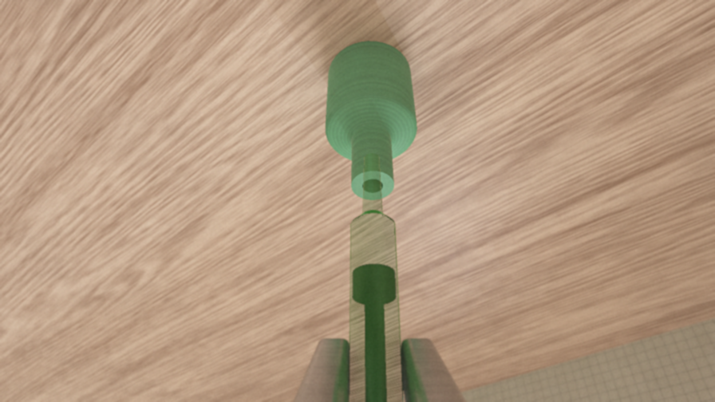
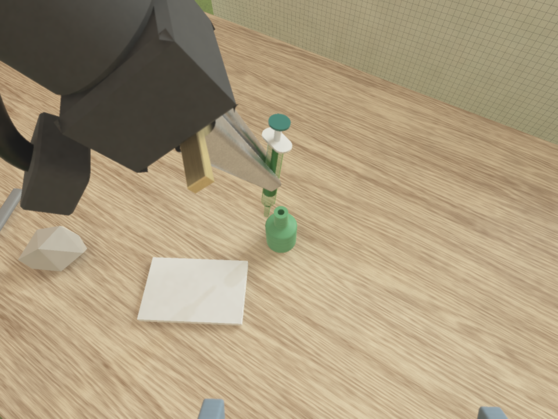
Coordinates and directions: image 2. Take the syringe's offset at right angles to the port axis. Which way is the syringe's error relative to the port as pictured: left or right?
Left

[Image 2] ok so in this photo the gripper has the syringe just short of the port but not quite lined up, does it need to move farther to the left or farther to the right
farther to the right

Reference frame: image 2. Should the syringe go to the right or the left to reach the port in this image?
The right

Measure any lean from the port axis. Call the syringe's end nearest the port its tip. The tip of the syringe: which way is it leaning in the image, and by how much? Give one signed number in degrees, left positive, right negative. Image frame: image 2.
7°

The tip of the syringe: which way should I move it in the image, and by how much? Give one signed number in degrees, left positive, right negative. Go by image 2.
-7°

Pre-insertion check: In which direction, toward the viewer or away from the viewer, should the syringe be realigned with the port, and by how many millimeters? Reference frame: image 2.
Away from the viewer, 3.6 mm

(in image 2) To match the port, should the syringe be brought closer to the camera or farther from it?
Farther

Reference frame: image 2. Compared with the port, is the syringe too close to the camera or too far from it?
Too close
